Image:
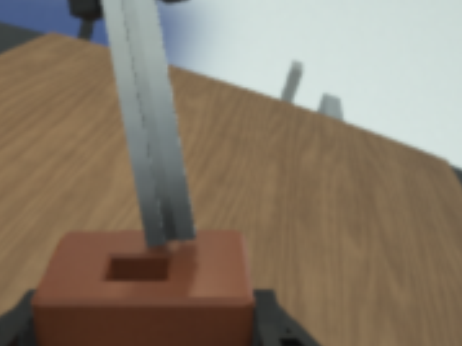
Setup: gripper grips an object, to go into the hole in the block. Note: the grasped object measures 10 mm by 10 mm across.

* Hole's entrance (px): [137, 266]
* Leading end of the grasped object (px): [172, 239]
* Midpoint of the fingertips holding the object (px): [131, 7]
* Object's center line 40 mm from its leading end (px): [137, 46]
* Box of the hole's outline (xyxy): [103, 254, 169, 279]
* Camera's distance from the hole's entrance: 14.3 cm
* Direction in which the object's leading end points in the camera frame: [0.17, 0.95, 0.25]
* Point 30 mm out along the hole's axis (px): [131, 115]
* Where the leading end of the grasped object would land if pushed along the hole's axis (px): [172, 249]
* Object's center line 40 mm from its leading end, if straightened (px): [169, 42]
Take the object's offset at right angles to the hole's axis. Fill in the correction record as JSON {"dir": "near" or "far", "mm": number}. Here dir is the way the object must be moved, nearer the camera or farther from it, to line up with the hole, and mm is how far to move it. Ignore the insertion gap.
{"dir": "near", "mm": 8}
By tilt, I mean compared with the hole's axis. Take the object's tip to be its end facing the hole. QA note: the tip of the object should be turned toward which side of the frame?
Left
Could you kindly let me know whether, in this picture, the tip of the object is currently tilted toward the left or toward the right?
The tip is tilted toward the right.
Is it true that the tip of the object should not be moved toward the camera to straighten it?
Yes
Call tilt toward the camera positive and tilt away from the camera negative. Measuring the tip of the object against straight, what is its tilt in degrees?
+14°
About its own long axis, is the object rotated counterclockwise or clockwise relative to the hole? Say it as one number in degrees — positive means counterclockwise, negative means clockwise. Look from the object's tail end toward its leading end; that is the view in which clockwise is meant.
2
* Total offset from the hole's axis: 1.1 cm
